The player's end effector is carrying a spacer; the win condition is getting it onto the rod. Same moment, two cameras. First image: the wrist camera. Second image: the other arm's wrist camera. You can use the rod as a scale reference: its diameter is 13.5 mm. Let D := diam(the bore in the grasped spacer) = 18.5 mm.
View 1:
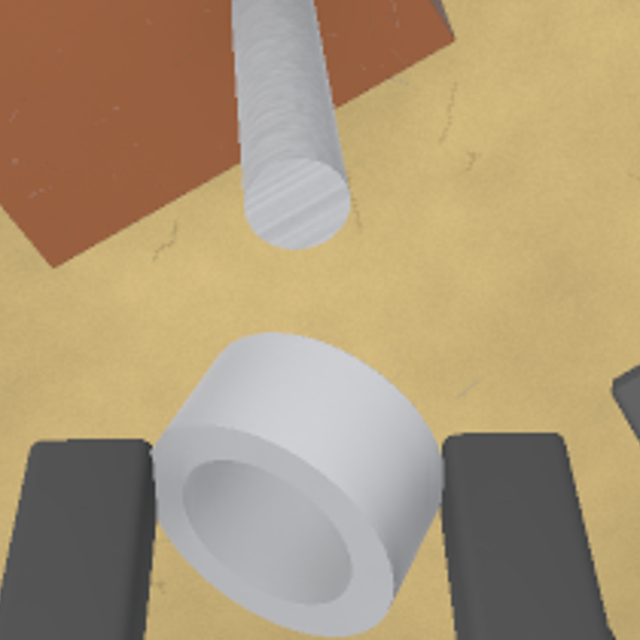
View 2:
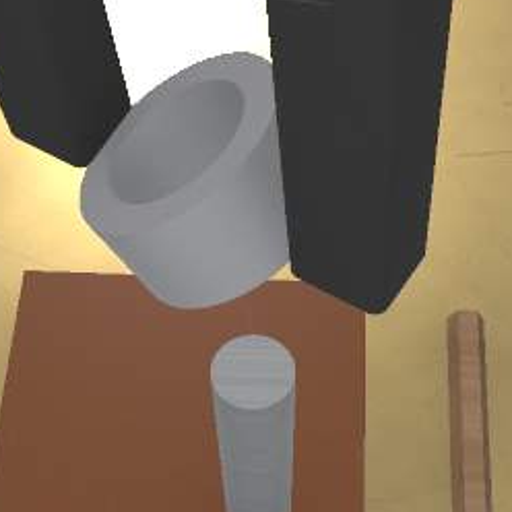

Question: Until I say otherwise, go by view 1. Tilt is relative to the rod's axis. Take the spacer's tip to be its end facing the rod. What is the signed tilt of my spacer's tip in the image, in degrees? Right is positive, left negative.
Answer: 32°
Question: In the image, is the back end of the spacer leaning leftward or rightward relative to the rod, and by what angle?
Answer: Leftward, 32°
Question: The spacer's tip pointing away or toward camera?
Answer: toward
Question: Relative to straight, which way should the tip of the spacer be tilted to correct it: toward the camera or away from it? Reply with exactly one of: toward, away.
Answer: away
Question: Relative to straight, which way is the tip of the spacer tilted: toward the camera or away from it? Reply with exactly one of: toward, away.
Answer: toward
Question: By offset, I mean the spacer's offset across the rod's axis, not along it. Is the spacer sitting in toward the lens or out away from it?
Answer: out
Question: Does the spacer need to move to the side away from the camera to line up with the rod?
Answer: No
